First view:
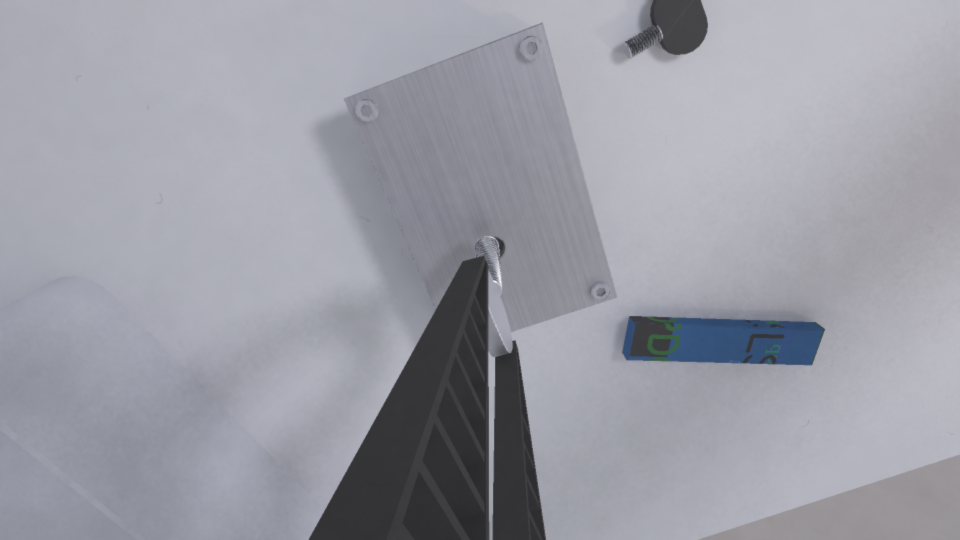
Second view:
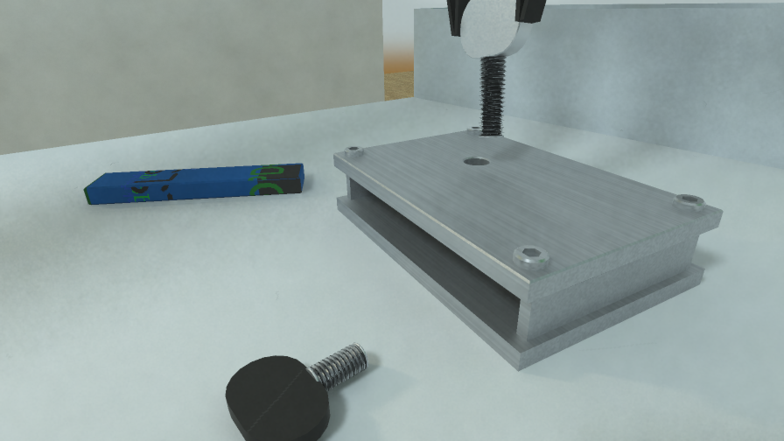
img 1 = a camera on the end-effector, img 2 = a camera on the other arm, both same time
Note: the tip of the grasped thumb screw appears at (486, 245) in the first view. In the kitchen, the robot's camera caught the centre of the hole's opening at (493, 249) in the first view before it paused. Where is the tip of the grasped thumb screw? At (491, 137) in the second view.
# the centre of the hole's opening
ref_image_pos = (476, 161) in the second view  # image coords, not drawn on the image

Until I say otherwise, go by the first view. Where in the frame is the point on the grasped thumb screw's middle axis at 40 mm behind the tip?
(490, 329)
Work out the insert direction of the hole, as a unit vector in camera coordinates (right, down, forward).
[-0.05, -0.38, 0.92]
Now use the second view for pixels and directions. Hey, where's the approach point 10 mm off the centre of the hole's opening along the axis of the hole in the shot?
(478, 130)
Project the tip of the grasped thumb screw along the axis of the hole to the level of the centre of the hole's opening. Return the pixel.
(489, 164)
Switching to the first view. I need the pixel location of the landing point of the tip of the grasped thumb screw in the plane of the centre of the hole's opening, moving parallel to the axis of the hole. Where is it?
(485, 237)
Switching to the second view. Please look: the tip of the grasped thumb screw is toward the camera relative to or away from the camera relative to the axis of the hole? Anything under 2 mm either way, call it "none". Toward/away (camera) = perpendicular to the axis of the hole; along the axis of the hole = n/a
Toward
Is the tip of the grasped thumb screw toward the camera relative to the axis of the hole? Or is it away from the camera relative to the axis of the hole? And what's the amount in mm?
Toward, 3.1 mm
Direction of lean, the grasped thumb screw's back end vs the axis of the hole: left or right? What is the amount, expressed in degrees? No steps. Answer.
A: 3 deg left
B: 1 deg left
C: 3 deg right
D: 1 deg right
A
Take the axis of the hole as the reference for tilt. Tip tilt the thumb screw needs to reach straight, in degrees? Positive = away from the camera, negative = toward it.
+13°
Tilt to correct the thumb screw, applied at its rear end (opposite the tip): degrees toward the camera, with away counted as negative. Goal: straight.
13°
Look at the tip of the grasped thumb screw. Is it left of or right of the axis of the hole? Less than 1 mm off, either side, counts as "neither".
Right
